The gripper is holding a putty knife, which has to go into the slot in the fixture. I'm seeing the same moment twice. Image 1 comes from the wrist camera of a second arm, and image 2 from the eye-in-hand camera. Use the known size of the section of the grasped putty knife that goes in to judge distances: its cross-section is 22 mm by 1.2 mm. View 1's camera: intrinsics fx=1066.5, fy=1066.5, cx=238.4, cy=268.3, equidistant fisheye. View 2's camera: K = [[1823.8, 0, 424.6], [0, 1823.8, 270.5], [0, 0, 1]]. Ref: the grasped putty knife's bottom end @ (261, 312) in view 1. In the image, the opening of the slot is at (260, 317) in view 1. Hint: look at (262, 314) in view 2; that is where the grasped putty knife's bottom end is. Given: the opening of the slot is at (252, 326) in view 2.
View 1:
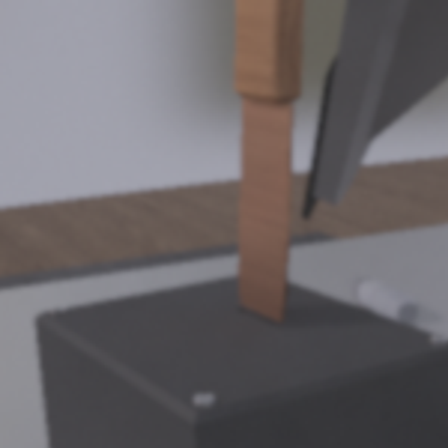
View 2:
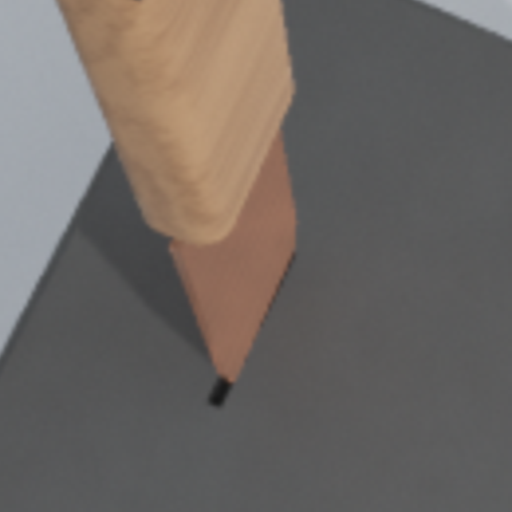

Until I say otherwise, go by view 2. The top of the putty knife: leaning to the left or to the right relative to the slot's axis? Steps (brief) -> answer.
Bottom at (262, 314)
50 mm back along its center line: (225, 175)
If it were straight, that would be at (244, 202)
The difference has a component of 19.4 px to the left
At about 9.7 px/mm, that's 19.4 / 9.7 = 2.0 mm
Its top leans asin(2.0 / 50) = 2° that way, so its bottom points to the right
So: left
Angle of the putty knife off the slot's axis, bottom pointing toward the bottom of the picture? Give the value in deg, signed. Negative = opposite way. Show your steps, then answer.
Bottom at (262, 314)
50 mm back along its center line: (225, 175)
If it were straight, that would be at (244, 202)
The difference has a component of 27.2 px toward the top of the picture
At about 9.23 px/mm, that's 27.2 / 9.23 = 2.9 mm
Its top leans asin(2.9 / 50) = 3° that way, so its bottom points toward the bottom of the picture
So: +3
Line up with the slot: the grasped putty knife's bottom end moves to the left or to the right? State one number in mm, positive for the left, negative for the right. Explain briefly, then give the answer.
Bottom at (262, 314), slot at (252, 326)
Gap along the axis ≈ 1.9 mm
Pushed straight in, it lands at (263, 317)
Its miss has a component of 11.0 px to the right
Scale that way ≈ 7.68 px/mm
Offset = 11.0 / 7.68 = 1.4 mm
So: +1.4
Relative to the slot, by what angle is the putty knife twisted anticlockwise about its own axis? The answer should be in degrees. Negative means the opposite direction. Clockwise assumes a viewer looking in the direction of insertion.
+2
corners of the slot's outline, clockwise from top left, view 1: (235, 309), (242, 307), (287, 326), (280, 328)
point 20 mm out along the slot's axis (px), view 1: (257, 244)
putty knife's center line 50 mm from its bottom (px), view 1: (266, 124)
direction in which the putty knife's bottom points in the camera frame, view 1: [-0.02, 0.97, 0.24]
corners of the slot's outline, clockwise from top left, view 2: (282, 246), (297, 252), (221, 409), (205, 402)
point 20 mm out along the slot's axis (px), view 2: (244, 289)
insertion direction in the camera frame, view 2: [-0.05, 0.26, 0.97]
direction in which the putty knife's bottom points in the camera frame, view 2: [-0.01, 0.31, 0.95]
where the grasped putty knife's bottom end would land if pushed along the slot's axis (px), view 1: (261, 319)
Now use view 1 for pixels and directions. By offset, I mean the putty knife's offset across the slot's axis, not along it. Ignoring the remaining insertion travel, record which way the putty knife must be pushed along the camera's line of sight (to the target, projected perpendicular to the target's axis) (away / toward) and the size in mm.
Away, 1.9 mm
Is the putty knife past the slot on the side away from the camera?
No
